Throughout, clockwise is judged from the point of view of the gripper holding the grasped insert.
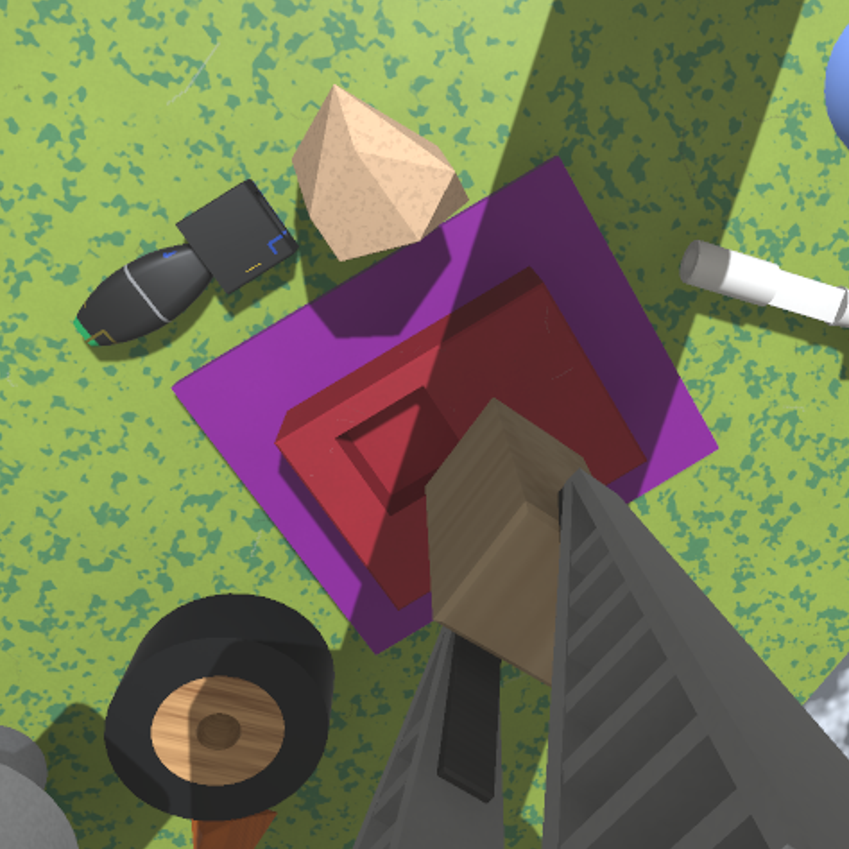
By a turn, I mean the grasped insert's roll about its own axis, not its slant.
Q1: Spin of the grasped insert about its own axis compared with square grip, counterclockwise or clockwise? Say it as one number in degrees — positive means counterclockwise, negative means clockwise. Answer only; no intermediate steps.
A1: -0.3
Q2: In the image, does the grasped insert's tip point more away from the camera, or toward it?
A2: Away
